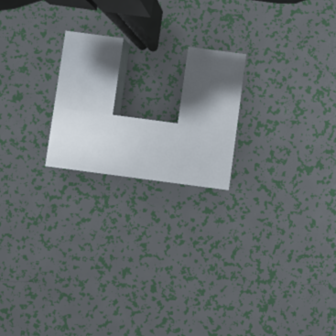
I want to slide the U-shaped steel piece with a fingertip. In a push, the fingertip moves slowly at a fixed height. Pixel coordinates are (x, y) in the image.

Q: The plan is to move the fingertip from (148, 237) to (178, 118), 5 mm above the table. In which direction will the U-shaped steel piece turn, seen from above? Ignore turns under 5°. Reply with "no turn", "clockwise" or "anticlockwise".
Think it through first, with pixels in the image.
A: In the image, it goes mostly up.
The center of mass is at (148, 117).
The push's line passes right of the center of mass.
Pushing up, right of the center of mass, turns it counterclockwise.
Answer: anticlockwise
